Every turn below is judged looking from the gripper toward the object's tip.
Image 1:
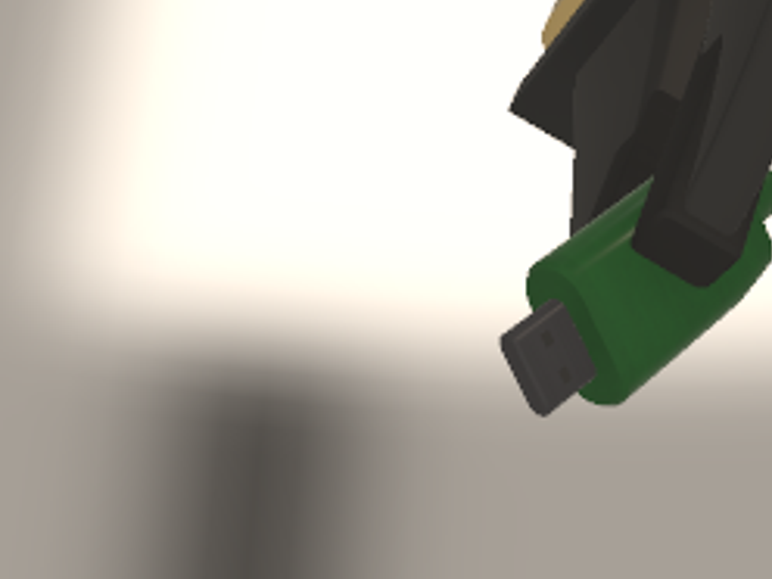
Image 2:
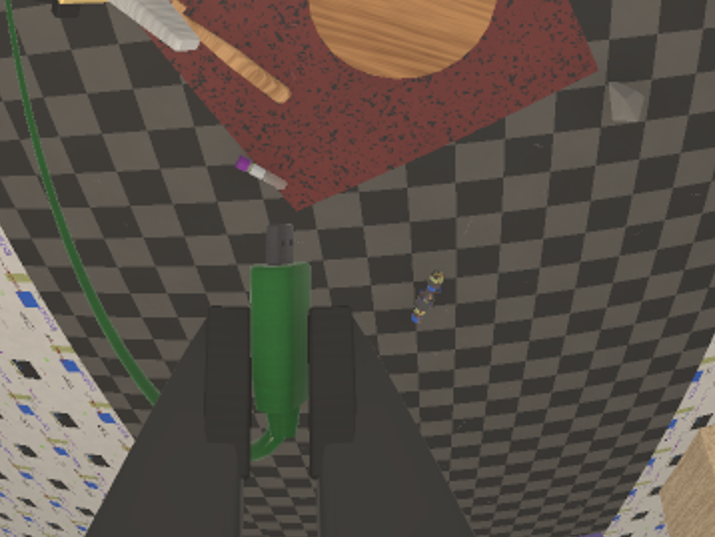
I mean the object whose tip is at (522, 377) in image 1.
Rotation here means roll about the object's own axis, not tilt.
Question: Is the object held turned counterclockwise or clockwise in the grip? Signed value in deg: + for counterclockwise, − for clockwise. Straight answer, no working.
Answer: +22
